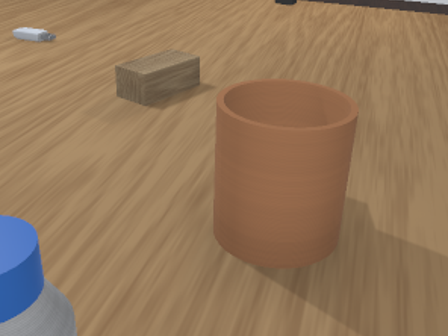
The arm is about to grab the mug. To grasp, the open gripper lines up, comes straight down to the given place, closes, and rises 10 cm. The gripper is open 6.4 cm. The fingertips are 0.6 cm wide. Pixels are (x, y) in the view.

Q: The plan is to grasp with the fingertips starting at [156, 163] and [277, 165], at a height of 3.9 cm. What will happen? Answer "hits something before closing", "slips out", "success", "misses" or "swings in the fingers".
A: success
